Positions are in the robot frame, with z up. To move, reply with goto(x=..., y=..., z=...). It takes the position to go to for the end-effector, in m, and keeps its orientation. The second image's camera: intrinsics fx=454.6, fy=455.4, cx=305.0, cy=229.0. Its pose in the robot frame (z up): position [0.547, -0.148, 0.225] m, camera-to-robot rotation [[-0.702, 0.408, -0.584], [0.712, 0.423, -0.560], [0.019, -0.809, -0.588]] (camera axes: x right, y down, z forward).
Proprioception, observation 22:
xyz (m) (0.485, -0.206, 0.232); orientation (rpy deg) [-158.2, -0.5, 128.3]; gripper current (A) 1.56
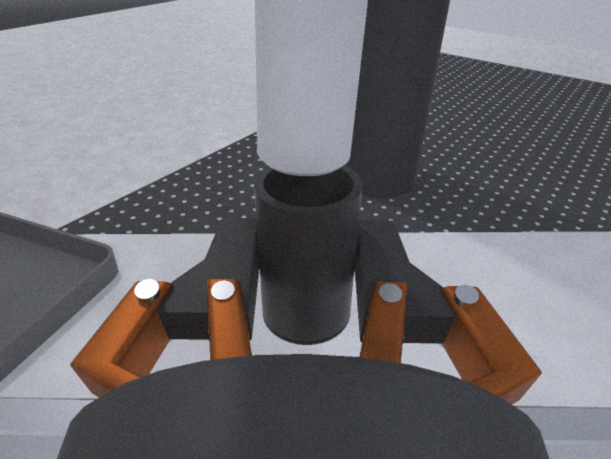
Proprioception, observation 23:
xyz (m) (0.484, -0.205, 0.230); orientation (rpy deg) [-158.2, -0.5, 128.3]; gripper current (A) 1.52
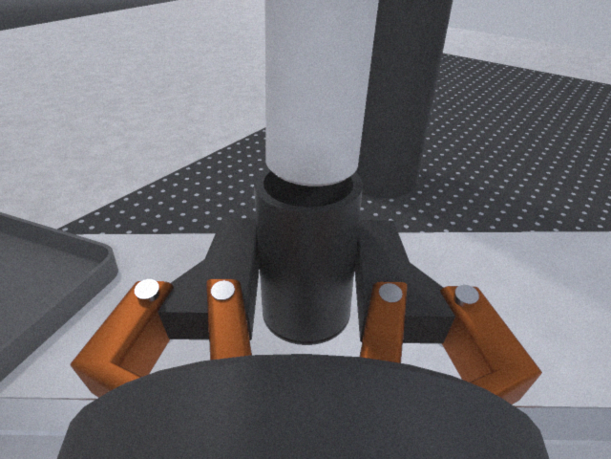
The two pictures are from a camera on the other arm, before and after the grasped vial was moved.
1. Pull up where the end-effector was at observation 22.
(0.485, -0.206, 0.232)
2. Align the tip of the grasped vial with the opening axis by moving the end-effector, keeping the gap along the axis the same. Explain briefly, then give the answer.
Now at (0.484, -0.205, 0.230)
Move by (-0.001, -0.002, 0.000)
x: 0.484 - 0.001 = 0.483
y: -0.205 - 0.002 = -0.207
z: 0.230 + 0.000 = 0.230
Answer: goto(x=0.483, y=-0.207, z=0.230)
